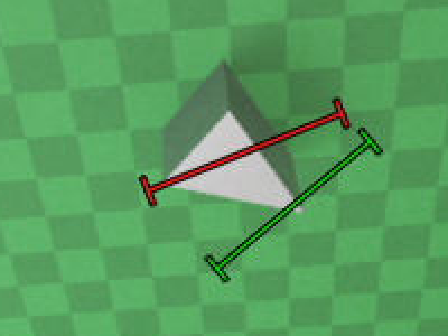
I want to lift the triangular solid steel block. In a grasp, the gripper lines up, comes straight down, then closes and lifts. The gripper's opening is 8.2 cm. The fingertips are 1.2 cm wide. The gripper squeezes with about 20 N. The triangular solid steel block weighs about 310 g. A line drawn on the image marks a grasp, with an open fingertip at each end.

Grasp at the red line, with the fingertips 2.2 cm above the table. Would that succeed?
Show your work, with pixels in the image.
Open fingertips: (147, 191) and (341, 113)
Way in: clear.
The fingers overlap it by 1.4 cm from their tips.
Width at the pads: 2.7 cm
Once gripped, the pads press on it about 20° from head-on.
Weight: about 310 g
Center of mass: (229, 142), 0.5 cm horizontally from the middle of where it's gripped
The pads can hold that.
Answer: Yes.
